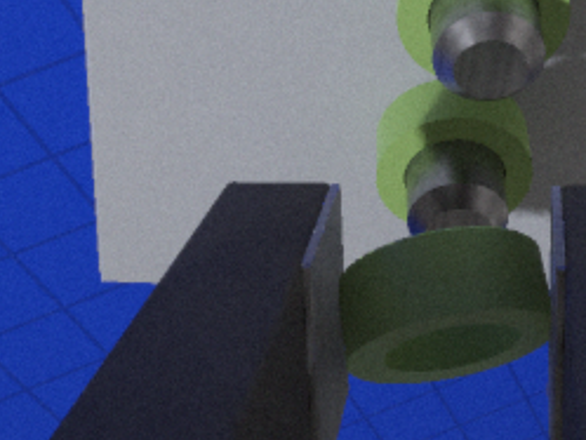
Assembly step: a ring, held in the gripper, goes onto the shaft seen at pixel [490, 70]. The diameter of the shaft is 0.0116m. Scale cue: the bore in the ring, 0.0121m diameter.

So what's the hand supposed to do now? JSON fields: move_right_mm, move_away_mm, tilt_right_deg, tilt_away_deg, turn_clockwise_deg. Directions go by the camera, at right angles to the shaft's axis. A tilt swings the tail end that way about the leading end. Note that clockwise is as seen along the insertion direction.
{"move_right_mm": 6.5, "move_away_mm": -7.4, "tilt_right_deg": -5, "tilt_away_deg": -21, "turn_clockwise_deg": 0}

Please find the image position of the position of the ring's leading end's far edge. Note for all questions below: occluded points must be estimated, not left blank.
[441, 302]

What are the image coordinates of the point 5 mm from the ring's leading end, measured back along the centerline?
[448, 321]

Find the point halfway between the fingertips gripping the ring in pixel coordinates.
[447, 290]

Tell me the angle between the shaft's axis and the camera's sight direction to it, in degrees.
39°

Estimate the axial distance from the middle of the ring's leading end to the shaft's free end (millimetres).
18.5 mm

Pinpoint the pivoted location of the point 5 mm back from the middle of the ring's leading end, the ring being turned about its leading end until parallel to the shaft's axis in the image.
[441, 311]

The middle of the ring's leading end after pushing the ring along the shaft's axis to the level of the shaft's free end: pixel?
[431, 131]

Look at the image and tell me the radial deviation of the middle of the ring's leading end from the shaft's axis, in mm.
9.9 mm
